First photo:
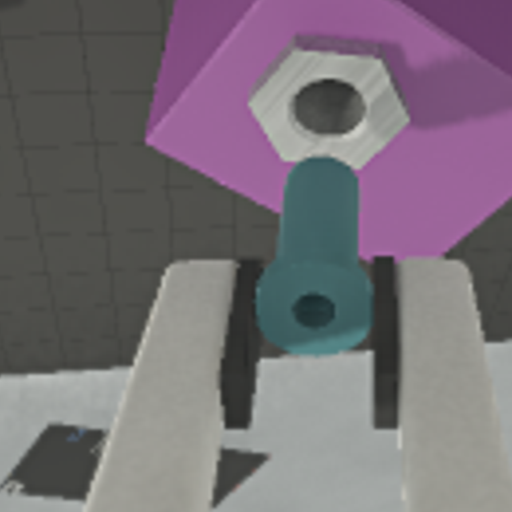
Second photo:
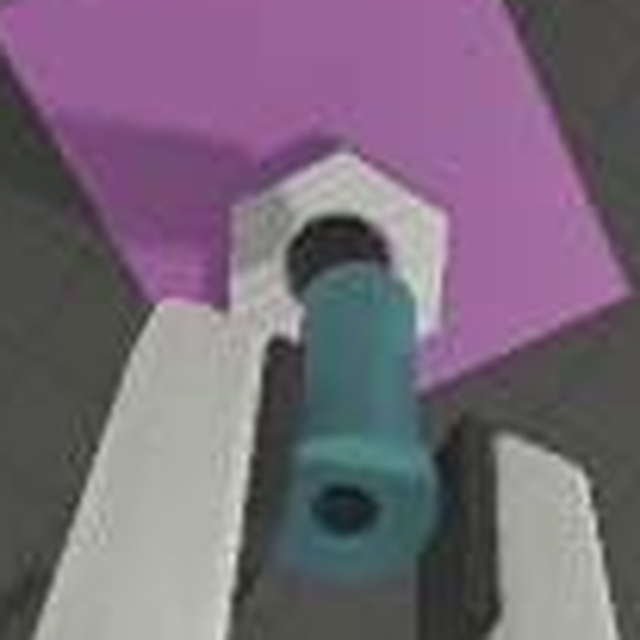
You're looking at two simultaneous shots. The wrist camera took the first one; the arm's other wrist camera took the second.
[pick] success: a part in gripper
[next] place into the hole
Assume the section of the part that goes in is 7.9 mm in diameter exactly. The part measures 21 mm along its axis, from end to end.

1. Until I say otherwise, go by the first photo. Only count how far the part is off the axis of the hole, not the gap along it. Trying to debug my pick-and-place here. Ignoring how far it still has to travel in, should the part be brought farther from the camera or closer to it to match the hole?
Closer

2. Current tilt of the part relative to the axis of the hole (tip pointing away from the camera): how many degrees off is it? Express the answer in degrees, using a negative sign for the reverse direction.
12

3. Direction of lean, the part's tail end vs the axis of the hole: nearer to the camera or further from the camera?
nearer

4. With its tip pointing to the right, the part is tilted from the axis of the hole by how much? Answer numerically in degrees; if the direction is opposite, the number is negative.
1
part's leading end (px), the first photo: (322, 188)
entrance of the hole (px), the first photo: (329, 112)
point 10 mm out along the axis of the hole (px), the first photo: (326, 172)
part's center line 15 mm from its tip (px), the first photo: (316, 270)
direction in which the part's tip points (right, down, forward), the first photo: [0.02, -0.58, 0.81]
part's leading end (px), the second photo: (359, 312)
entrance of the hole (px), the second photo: (337, 269)
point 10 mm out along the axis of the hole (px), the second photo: (343, 319)
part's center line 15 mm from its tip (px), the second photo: (350, 444)
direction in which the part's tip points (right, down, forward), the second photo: [0.02, -0.58, 0.81]
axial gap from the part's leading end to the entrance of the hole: 11.1 mm
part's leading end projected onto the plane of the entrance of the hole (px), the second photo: (351, 257)
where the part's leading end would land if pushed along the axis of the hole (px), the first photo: (324, 121)

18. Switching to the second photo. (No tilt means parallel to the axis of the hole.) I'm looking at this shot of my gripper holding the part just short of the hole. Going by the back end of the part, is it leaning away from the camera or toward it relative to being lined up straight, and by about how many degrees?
Away from the camera, 10°

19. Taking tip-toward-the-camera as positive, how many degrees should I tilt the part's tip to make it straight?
-10 degrees
